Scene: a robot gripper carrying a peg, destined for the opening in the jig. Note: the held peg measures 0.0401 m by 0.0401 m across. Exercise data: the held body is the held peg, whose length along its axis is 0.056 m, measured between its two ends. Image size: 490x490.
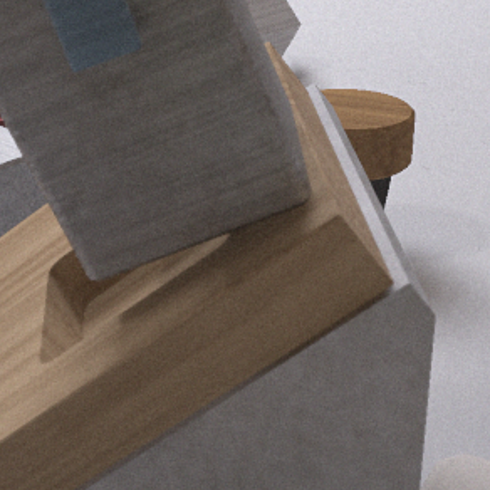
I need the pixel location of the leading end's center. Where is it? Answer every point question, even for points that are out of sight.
[196, 192]
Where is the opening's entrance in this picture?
[131, 252]
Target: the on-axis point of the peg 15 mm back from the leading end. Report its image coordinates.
[162, 122]
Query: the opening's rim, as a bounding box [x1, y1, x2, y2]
[38, 147, 233, 370]
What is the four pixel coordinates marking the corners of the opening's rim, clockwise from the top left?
[49, 265], [215, 147], [233, 236], [38, 370]
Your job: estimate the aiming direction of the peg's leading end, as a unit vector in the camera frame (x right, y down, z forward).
[0.45, 0.81, 0.38]
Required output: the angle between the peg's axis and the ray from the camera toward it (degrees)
65
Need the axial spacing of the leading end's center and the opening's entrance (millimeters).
5.3
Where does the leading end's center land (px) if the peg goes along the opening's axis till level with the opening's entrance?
[214, 213]
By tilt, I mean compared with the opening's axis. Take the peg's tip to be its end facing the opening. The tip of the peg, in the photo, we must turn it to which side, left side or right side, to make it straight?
right
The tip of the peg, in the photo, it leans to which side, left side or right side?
left
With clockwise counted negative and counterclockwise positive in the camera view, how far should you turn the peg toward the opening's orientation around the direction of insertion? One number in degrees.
+4°
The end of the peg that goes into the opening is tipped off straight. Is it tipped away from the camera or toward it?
away
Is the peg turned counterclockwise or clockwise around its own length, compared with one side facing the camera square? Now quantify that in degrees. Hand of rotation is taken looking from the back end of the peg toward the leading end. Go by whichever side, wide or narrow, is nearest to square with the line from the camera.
10° clockwise
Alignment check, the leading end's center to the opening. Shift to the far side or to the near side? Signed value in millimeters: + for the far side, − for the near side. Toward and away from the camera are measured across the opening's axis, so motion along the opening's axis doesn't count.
+12.0
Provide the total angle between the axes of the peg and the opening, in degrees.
14
